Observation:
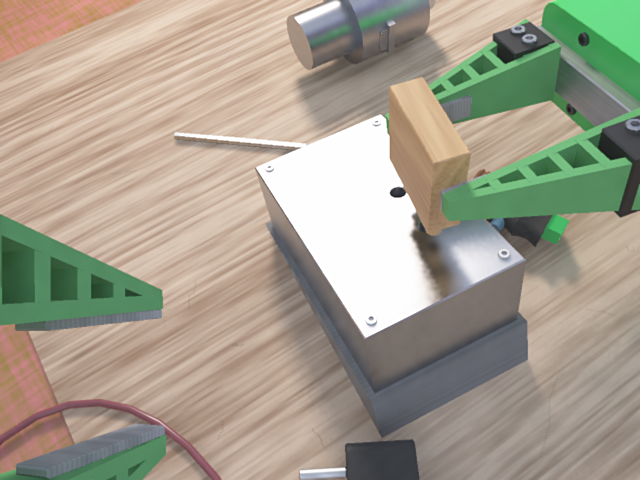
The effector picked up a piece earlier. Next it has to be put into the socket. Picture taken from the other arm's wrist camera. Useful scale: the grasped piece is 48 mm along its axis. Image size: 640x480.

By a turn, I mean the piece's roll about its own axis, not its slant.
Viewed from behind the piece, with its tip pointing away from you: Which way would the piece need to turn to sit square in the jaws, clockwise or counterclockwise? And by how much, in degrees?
2° counterclockwise
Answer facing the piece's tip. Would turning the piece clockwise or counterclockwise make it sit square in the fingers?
clockwise
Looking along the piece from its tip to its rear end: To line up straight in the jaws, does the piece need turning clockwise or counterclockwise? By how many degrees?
2° clockwise
